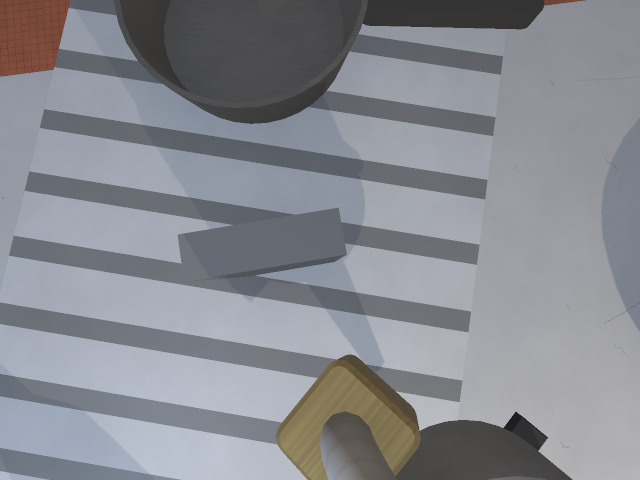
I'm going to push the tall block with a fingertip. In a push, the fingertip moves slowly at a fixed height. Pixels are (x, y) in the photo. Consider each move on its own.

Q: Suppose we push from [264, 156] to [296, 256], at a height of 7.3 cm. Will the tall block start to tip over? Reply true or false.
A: true

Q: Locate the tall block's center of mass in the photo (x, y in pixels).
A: [279, 252]

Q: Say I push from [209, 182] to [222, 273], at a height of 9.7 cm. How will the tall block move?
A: It starts to tip over.
